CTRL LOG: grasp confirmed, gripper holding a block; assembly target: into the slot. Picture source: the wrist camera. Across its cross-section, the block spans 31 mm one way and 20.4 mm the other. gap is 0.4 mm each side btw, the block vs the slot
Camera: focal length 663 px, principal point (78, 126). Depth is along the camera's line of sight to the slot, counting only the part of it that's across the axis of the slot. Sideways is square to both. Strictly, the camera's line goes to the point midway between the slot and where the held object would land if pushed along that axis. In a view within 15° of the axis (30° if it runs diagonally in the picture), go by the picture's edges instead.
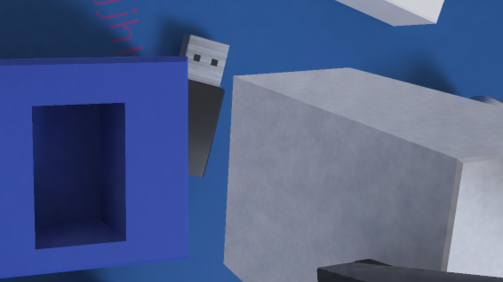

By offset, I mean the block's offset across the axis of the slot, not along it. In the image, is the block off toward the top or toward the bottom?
Top
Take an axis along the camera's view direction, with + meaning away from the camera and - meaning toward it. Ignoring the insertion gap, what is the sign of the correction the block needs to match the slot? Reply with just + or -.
-
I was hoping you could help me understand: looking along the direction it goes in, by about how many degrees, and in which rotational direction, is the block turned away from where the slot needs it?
2.2° counterclockwise
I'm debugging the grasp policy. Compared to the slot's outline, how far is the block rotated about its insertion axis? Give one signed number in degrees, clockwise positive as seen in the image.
-2.2°
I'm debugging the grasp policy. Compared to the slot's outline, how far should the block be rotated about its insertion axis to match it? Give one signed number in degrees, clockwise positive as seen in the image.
2.2°
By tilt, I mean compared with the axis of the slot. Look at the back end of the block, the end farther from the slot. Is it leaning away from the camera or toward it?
Away
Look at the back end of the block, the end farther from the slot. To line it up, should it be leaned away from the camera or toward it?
Toward it
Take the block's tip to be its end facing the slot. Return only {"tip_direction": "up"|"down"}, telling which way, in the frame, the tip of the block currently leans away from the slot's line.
{"tip_direction": "up"}
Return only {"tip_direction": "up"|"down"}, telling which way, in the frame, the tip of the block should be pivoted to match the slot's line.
{"tip_direction": "down"}
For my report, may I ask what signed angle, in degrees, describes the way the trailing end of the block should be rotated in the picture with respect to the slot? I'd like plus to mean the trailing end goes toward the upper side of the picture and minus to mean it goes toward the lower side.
+7.6°
